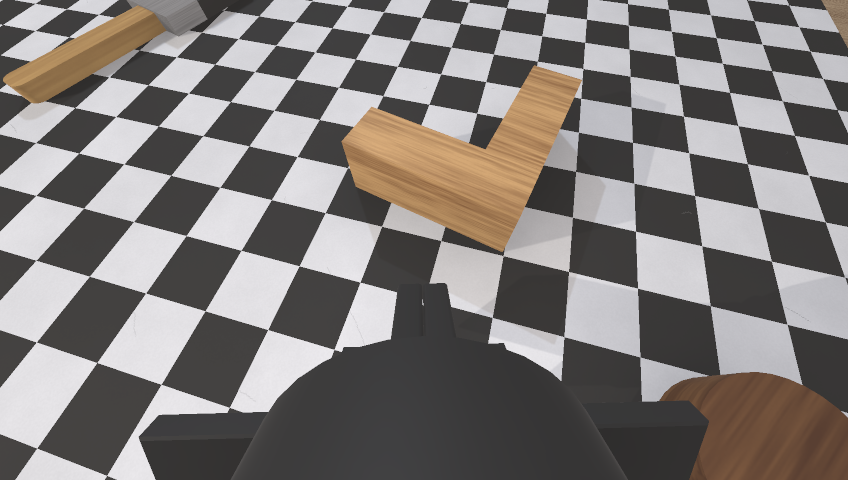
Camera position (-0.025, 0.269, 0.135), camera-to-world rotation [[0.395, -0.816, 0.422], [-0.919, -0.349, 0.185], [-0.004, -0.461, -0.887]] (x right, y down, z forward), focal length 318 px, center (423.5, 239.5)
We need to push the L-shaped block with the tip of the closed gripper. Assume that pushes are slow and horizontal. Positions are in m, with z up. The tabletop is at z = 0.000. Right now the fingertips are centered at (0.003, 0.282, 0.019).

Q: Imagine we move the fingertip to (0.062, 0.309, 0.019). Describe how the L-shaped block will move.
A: It slides, and turns clockwise by about 15° (seen from above).

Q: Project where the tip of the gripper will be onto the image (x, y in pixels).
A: (420, 173)

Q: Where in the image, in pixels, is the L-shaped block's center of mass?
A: (478, 160)
